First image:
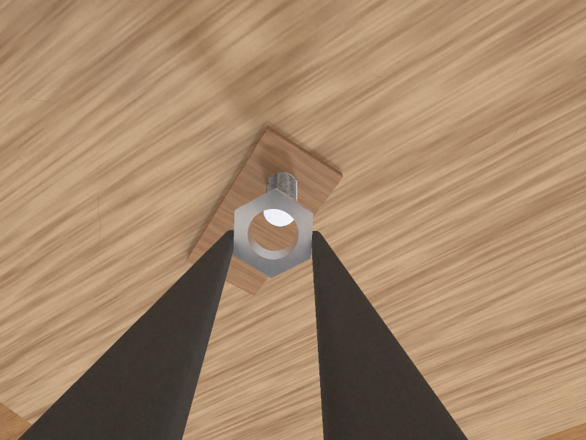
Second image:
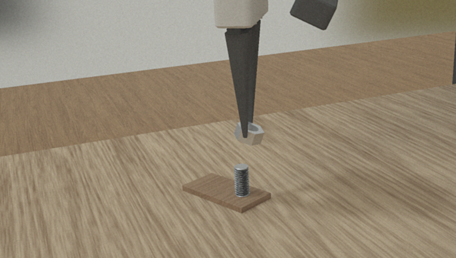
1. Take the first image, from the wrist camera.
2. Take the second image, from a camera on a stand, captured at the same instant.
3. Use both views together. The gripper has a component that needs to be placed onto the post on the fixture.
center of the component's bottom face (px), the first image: x=274, y=228
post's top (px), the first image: x=279, y=211
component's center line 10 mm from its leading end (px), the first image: x=273, y=232
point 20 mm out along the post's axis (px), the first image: x=277, y=233
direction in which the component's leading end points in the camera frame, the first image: [-0.03, -0.12, 0.99]
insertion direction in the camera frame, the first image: [0.00, -0.44, 0.90]
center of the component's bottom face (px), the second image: x=247, y=139
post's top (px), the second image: x=241, y=166
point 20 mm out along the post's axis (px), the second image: x=240, y=148
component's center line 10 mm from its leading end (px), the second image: x=249, y=130
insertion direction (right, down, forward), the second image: [0.05, 0.95, 0.32]
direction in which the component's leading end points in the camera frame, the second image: [-0.27, 0.88, 0.39]
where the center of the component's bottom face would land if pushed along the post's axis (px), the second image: x=248, y=166
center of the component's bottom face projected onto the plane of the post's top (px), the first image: x=278, y=196
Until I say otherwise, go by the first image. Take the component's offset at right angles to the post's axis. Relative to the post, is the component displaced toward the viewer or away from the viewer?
Toward the viewer
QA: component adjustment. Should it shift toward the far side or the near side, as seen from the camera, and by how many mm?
Far side, 7.3 mm
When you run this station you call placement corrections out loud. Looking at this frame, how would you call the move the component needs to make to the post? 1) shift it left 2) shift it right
2
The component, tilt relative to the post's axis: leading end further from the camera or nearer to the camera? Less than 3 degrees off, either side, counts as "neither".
further
